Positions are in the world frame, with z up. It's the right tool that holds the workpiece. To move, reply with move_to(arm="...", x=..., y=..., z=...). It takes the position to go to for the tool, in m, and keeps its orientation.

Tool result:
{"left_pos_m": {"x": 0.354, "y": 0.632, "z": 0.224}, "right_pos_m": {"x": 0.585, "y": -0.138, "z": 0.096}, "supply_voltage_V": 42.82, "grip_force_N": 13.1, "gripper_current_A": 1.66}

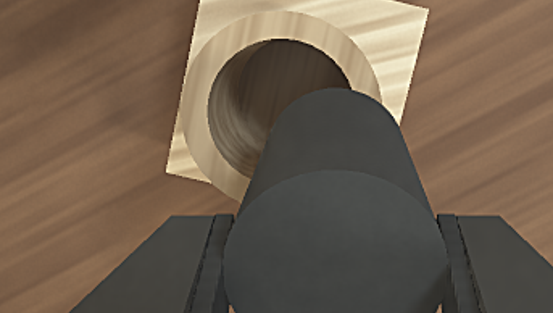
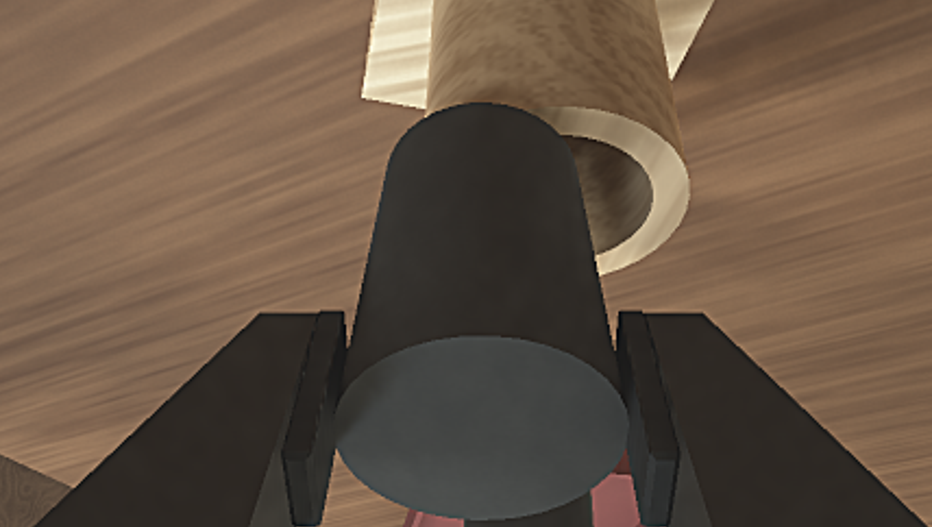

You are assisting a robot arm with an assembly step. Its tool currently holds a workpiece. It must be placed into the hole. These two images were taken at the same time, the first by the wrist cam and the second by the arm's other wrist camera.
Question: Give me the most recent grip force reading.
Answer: 13.1 N

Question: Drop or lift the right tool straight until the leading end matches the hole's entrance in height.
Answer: move_to(arm="right", x=0.585, y=-0.138, z=0.094)
